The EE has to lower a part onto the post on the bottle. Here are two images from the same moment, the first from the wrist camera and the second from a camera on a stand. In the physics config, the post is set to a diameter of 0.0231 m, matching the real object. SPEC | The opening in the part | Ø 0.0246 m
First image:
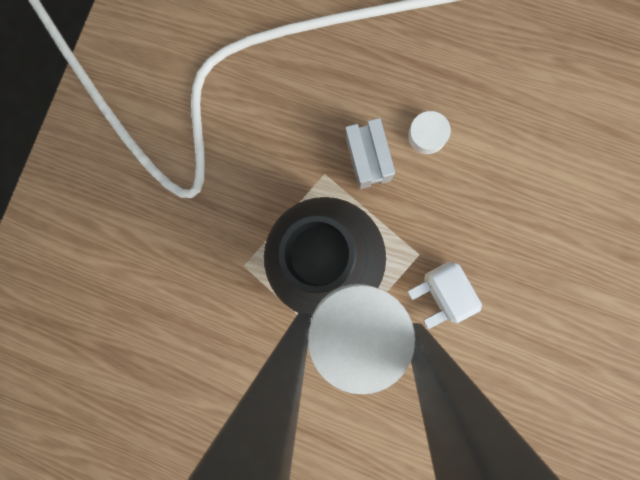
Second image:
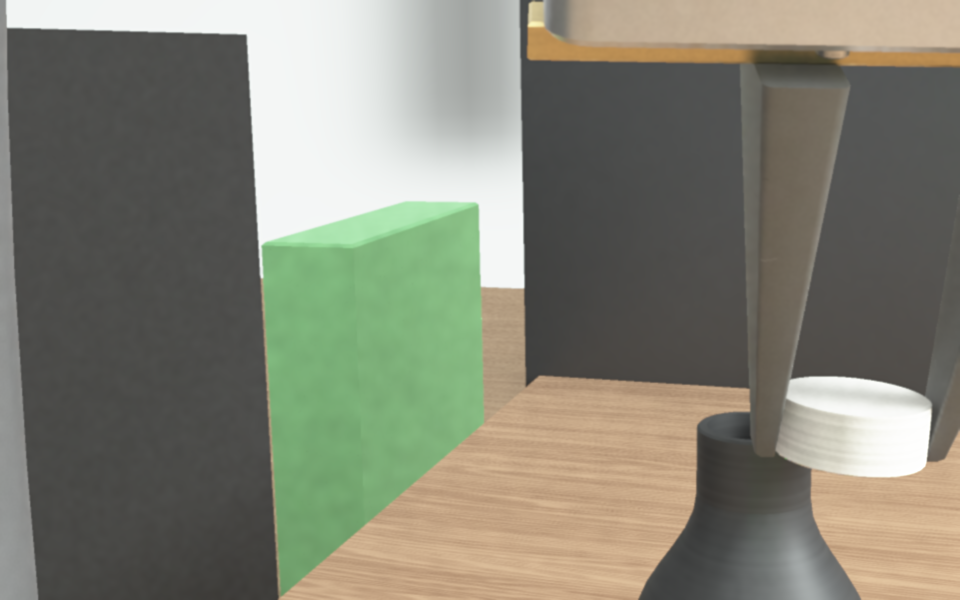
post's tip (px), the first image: [316, 253]
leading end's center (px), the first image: [357, 332]
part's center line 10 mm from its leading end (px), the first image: [361, 338]
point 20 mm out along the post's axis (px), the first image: [310, 250]
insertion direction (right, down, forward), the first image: [0.06, 0.07, 1.00]
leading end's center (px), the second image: [847, 453]
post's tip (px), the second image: [754, 426]
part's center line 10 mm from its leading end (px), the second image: [852, 401]
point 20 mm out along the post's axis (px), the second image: [756, 330]
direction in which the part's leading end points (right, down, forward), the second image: [-0.04, 0.98, 0.19]
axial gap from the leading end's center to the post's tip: 1.0 mm
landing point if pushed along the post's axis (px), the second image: [847, 458]
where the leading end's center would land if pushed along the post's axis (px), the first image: [357, 331]

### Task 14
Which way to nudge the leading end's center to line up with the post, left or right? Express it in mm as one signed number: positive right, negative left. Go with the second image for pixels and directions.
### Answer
-17.8

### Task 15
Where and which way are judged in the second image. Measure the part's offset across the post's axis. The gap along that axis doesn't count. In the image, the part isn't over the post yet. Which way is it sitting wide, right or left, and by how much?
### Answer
Right, 17.8 mm

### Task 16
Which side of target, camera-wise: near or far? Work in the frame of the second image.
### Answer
Near.

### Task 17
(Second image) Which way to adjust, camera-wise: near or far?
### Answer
Far.
